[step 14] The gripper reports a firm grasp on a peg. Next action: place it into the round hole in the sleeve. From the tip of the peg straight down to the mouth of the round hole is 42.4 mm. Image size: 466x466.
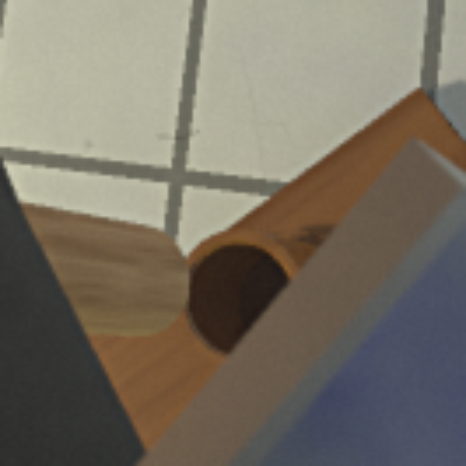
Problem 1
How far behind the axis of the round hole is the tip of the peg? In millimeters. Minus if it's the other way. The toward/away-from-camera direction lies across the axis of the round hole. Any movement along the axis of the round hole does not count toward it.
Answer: 0

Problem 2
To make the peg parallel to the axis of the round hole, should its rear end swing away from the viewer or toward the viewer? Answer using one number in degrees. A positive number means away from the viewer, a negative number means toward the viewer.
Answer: 0
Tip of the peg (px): (138, 279)
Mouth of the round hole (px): (238, 299)
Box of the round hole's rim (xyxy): [186, 243, 292, 356]
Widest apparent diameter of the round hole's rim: 114 px
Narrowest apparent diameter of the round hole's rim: 105 px
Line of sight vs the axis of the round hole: 21 degrees
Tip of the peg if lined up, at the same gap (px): (136, 288)
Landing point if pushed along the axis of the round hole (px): (240, 291)
